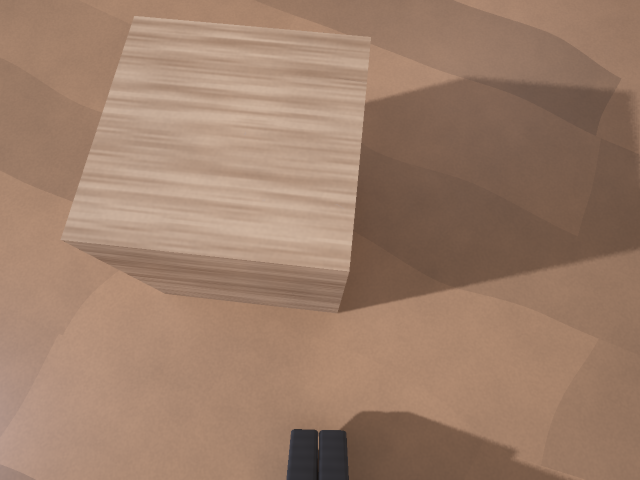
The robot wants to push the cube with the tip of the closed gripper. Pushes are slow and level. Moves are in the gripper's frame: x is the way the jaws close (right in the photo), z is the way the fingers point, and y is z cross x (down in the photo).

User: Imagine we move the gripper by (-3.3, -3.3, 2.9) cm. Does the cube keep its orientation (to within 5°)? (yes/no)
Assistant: no

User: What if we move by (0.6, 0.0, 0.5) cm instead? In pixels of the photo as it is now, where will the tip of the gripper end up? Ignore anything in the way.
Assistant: (341, 436)

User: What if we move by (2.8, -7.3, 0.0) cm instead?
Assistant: (478, 167)

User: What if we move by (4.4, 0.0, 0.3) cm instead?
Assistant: (487, 445)
